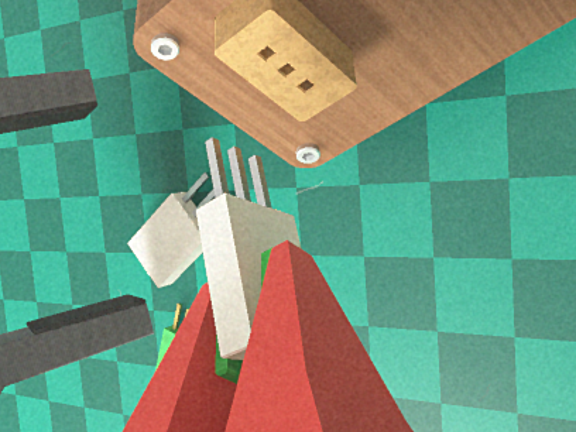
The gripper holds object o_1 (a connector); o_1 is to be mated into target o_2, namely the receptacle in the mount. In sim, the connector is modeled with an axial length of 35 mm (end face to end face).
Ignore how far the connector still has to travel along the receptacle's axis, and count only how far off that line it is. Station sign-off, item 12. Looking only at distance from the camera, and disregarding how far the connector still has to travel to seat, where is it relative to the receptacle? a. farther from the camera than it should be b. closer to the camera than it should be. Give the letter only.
a
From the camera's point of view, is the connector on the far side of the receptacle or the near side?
The far side
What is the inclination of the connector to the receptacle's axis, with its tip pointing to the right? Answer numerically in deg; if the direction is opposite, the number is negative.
-9
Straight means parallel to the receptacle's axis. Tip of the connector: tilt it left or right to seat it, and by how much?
Right by 9°
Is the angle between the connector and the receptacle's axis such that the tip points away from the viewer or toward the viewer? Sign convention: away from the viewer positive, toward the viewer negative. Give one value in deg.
-12
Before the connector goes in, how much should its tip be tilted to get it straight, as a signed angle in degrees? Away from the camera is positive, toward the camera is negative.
+12°
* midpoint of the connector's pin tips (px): (234,149)
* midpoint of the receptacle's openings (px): (287,70)
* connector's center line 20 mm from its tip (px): (256,263)
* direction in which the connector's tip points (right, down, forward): [-0.18, -0.91, 0.38]
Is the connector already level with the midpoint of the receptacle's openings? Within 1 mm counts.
no
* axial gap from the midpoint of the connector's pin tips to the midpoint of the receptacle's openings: 1.5 cm
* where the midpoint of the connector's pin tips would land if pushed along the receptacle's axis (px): (234,84)
